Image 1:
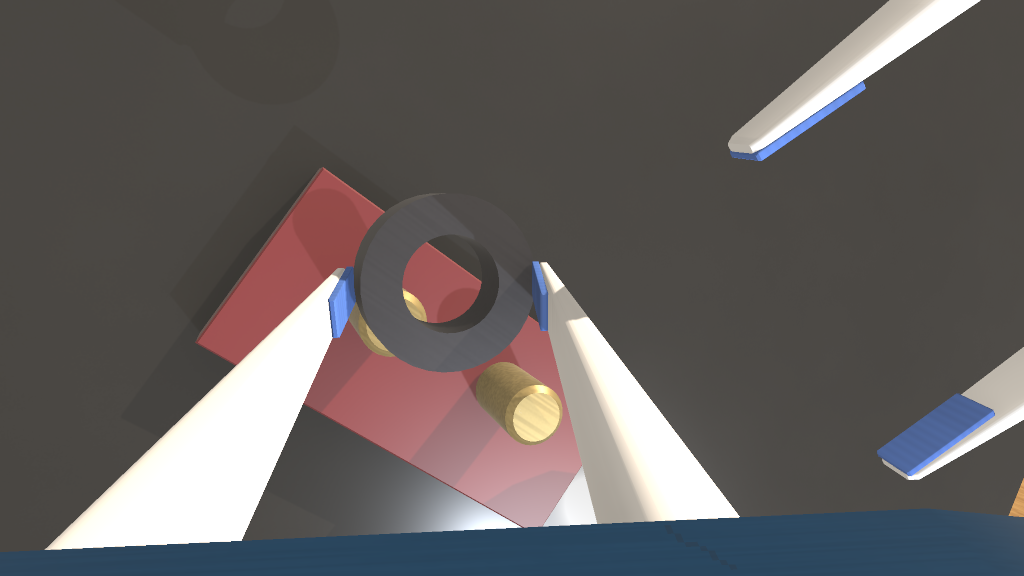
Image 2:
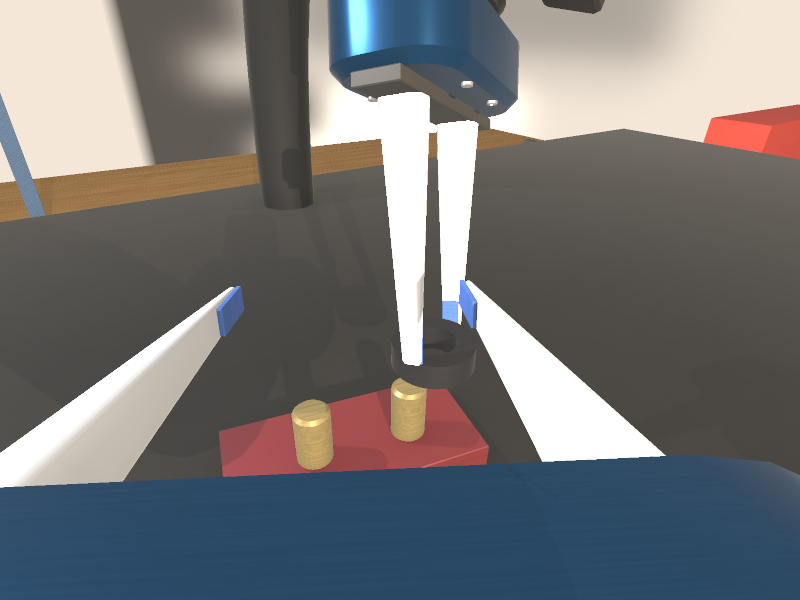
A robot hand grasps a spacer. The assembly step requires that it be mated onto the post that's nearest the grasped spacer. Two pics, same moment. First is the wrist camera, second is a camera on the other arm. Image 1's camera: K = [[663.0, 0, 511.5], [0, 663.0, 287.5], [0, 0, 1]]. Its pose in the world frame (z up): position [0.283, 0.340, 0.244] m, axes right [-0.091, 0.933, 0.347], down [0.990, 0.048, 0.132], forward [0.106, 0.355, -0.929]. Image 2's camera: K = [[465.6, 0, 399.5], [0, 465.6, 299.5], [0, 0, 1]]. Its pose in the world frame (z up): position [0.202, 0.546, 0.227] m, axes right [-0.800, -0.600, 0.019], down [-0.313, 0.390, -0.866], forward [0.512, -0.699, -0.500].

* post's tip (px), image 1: (394, 324)
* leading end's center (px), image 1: (438, 277)
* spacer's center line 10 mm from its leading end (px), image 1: (448, 282)
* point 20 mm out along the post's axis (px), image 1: (408, 338)
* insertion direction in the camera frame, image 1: [-0.35, -0.13, 0.93]
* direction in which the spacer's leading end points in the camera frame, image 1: [-0.35, -0.13, 0.93]
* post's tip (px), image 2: (409, 385)
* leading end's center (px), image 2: (432, 362)
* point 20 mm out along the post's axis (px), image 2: (410, 356)
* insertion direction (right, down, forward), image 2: [-0.02, 0.87, 0.50]
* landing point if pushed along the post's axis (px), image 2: (429, 402)
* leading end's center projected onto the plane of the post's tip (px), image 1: (415, 266)
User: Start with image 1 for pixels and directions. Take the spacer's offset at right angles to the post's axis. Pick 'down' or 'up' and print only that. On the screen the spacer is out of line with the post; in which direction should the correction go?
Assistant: down
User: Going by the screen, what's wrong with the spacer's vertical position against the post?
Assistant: It's high
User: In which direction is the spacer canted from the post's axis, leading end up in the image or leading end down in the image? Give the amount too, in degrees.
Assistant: 0 degrees
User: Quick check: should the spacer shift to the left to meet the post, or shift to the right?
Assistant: It should shift to the left.
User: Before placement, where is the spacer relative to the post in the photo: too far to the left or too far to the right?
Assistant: It's too far to the right.
